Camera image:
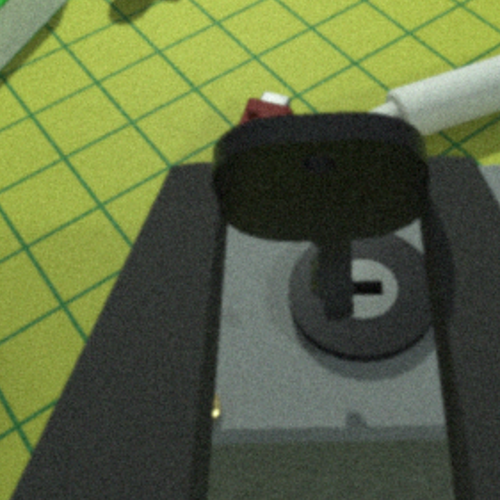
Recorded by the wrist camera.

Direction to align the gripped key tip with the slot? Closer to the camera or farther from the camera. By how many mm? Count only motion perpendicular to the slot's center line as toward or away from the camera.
farther, 9.9 mm
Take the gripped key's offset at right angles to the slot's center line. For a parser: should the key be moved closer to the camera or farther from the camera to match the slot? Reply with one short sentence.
It should be moved farther from the camera.
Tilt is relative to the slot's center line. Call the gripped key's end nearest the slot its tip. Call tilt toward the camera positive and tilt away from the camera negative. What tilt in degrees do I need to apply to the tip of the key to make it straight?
+10.8°
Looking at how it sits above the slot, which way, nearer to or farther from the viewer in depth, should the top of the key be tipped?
Away from the viewer
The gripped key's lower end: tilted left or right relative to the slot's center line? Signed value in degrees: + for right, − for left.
+0.9
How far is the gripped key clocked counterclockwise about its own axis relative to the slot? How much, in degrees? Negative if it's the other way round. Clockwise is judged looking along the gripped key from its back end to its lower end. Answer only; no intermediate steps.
0.0
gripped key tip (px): (334,314)
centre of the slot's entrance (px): (362,288)
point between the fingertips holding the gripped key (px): (321,177)
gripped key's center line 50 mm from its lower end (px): (319,167)
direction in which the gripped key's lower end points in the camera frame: [0.07, 0.49, 0.87]
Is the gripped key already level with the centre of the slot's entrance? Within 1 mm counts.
no
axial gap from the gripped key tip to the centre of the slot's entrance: 7.2 mm
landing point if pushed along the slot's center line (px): (334,335)
